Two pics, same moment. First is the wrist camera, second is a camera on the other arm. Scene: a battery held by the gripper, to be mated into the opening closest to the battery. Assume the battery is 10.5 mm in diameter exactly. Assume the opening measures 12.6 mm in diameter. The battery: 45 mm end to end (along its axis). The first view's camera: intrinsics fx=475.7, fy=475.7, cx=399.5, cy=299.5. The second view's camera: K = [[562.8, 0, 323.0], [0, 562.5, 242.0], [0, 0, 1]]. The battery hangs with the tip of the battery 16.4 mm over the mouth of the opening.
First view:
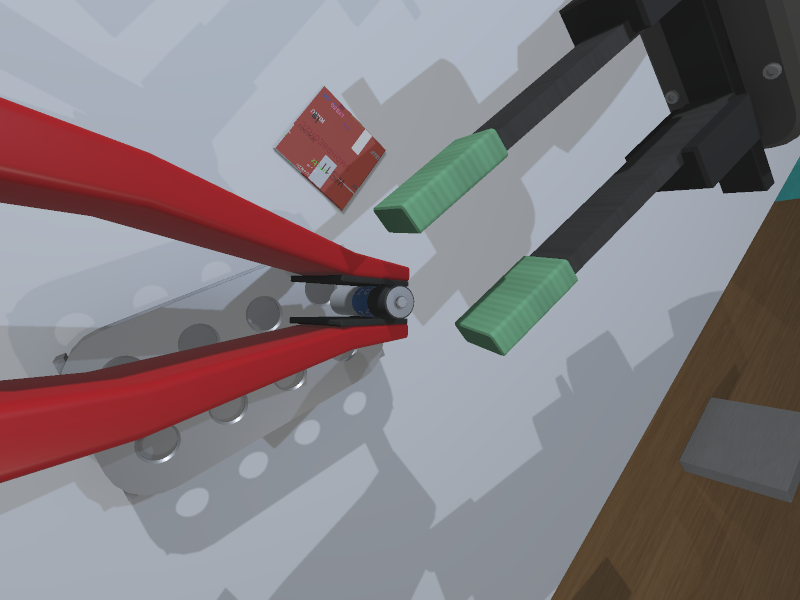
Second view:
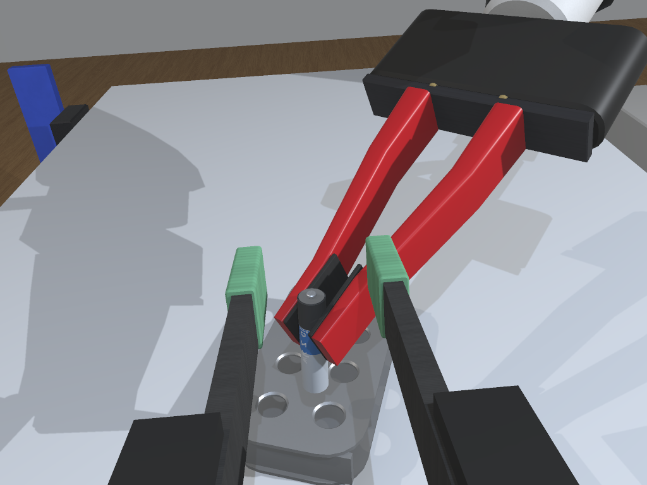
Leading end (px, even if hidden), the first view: (342, 301)
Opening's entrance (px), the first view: (321, 289)
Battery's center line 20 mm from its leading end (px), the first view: (365, 301)
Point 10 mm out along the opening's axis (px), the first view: (331, 288)
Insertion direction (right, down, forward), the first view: [-0.54, -0.01, 0.84]
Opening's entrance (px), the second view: (329, 414)
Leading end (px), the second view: (315, 384)
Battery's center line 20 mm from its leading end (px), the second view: (313, 346)
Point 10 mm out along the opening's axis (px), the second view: (327, 398)
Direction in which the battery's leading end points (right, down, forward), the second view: [0.03, 0.86, 0.51]
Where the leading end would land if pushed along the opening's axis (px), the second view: (318, 411)
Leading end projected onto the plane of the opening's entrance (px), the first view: (324, 300)
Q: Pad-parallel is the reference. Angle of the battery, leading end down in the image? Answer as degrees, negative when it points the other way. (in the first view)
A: 0
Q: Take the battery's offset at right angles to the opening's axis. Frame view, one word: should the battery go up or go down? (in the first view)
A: up
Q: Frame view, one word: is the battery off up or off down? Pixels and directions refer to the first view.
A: down
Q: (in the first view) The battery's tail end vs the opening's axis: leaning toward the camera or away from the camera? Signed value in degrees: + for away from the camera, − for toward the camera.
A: -3
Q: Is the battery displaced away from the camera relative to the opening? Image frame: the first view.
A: Yes
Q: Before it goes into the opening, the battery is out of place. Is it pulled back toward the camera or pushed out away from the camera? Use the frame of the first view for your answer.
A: Pushed out
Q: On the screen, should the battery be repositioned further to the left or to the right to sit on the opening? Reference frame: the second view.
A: It should be repositioned further to the right.
